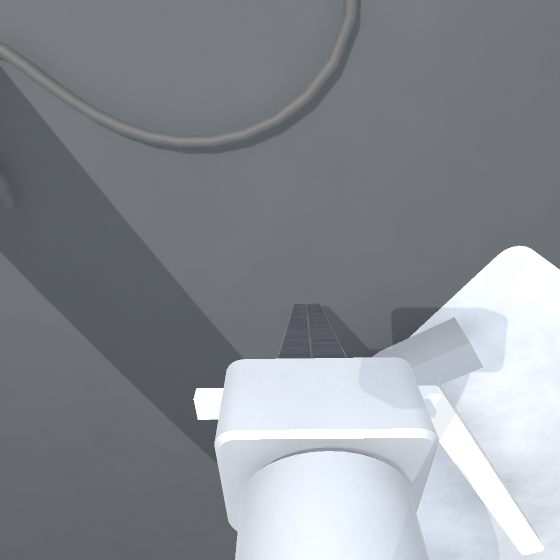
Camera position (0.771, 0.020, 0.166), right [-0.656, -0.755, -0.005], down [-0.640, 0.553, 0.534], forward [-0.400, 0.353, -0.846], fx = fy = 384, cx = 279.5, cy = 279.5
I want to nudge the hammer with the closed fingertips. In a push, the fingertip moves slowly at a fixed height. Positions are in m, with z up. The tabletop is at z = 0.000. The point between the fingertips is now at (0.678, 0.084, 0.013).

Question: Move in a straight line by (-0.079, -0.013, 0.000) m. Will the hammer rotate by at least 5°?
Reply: No.

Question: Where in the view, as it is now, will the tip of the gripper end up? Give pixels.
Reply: (412, 380)

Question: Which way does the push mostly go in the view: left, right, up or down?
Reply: right

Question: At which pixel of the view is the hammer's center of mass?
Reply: (426, 388)

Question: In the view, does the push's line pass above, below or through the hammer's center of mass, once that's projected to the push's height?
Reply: Through it
